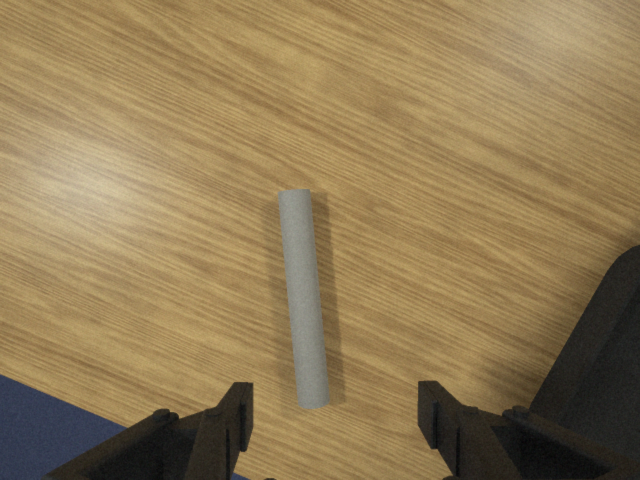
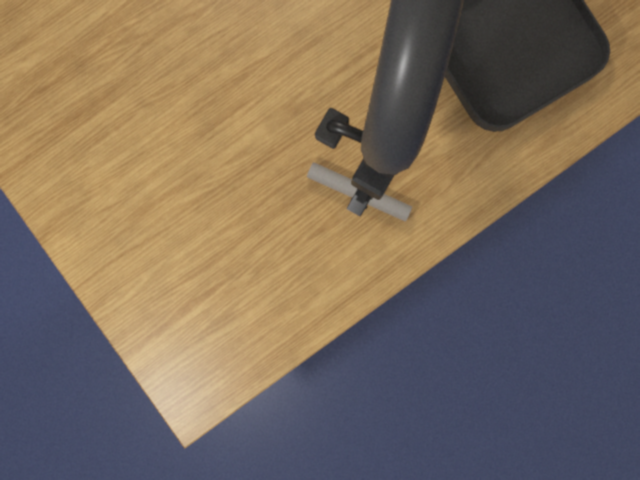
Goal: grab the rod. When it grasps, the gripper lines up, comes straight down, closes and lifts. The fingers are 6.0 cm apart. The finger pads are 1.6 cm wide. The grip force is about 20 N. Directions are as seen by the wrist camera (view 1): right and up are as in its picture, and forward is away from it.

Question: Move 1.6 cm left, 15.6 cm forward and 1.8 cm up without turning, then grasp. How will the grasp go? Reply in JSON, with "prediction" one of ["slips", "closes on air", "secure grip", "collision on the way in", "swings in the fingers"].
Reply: {"prediction": "secure grip"}
